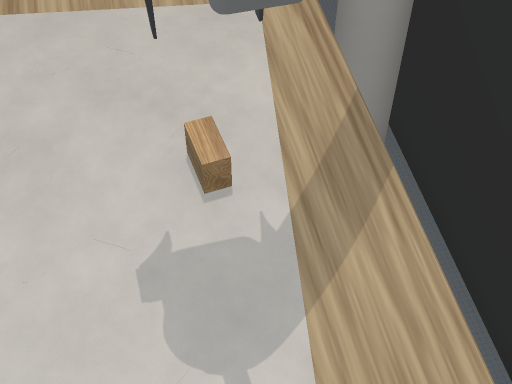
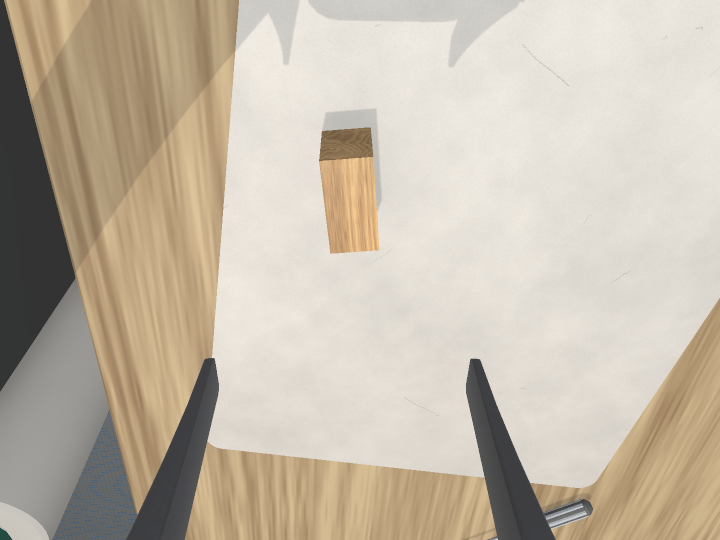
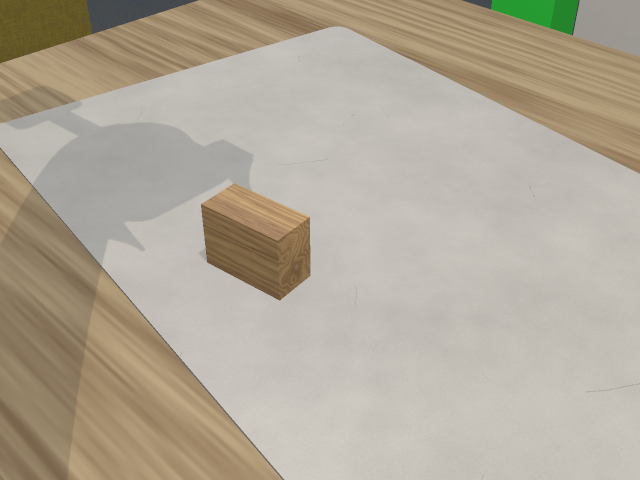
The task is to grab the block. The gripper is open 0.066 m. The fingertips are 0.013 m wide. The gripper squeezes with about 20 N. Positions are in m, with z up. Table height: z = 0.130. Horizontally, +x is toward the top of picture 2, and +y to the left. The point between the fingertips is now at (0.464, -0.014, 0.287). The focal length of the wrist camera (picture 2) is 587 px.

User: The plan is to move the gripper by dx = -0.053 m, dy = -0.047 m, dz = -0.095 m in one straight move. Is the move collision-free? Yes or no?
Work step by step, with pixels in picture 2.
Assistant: Path of the gripper's tip: (343, 372) to (451, 306)
Height above the table: 0.157 m to 0.062 m
Nothing is in the way.
Answer: Yes

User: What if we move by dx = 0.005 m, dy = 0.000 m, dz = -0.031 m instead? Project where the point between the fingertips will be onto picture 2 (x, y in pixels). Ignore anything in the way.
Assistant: (343, 287)

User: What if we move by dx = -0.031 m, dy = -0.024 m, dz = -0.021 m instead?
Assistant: (419, 395)

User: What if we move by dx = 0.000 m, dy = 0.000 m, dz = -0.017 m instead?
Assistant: (343, 331)

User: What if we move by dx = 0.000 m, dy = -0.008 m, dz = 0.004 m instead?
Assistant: (372, 383)
